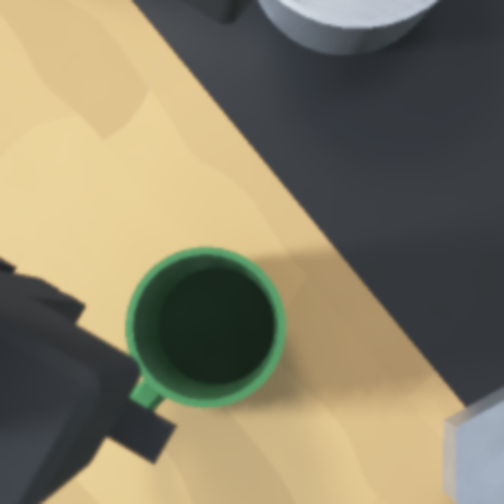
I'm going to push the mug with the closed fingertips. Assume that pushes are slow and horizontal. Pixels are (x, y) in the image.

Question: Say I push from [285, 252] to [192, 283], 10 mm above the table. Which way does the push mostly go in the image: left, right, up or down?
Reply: left

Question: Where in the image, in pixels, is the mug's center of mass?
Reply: [204, 335]

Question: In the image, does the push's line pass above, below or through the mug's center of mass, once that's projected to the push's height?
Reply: Above it

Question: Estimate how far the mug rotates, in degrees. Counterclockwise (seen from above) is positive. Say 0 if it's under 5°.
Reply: 37
